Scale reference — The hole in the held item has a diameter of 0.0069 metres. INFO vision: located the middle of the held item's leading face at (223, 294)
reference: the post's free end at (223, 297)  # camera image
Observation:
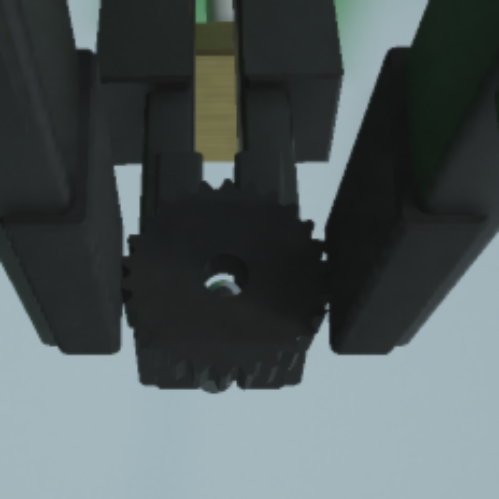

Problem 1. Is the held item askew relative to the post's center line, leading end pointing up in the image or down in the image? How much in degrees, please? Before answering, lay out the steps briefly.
Leading end at (223, 294)
10 mm back along its center line: (226, 269)
If it were straight, that would be at (225, 280)
The difference has a component of 11.5 px up in the image
At about 6.63 px/mm, that's 11.5 / 6.63 = 1.7 mm
Its back end leans asin(1.7 / 10) = 10° that way, so its leading end points down in the image
Final answer: 10° down
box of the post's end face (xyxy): [211, 286, 234, 308]
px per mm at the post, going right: 6.1

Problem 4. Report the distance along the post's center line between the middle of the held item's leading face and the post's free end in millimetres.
Hard to tell from nearly end-on: probably 0 to 7 mm. A look from the side would settle it.
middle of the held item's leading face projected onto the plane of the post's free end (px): (223, 297)
